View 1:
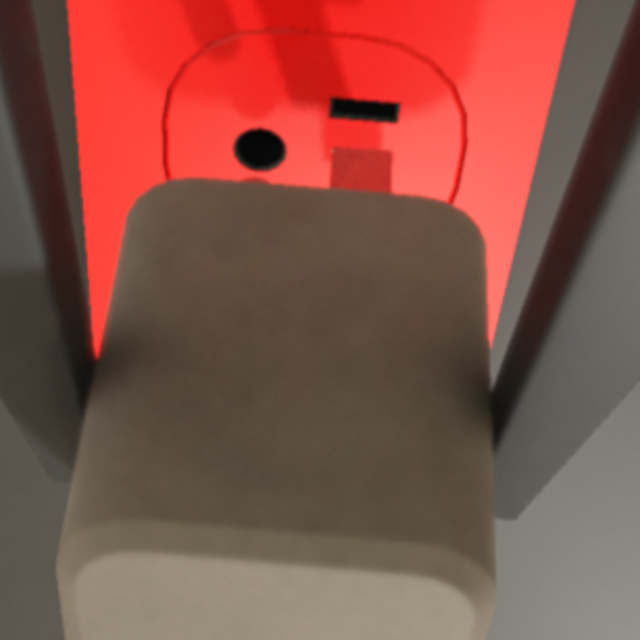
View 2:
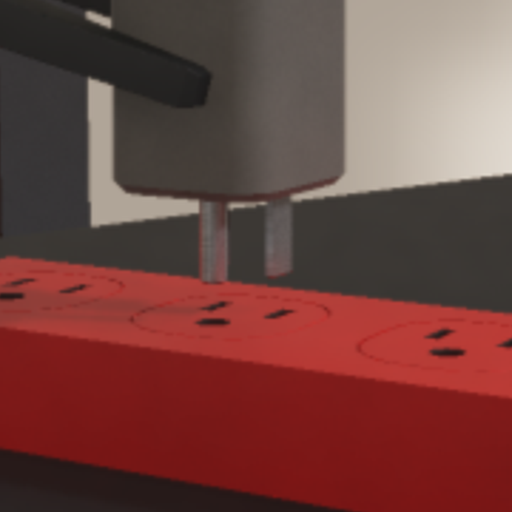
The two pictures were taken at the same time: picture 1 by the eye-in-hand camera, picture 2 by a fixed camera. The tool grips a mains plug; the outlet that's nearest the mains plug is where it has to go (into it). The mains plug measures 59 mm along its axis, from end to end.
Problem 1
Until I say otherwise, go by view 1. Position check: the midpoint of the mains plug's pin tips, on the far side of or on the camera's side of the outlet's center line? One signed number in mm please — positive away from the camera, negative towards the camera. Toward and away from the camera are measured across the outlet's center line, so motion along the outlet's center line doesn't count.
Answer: 0.1

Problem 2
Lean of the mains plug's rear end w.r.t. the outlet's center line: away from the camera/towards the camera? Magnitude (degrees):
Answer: 0°

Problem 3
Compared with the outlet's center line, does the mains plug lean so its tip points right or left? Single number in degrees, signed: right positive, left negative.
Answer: 0
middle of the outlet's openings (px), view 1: (312, 154)
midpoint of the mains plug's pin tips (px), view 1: (309, 195)
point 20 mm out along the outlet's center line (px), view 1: (302, 278)
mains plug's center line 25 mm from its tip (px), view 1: (294, 363)
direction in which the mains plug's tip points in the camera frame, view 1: [0.07, -0.80, 0.60]
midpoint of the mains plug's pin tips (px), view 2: (231, 276)
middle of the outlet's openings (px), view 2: (231, 315)
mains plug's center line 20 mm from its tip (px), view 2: (231, 160)
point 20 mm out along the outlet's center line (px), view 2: (230, 200)
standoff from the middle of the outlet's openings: 6.8 mm
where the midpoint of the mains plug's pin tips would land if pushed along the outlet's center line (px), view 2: (232, 315)
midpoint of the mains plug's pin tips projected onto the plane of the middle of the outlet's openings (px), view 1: (312, 155)
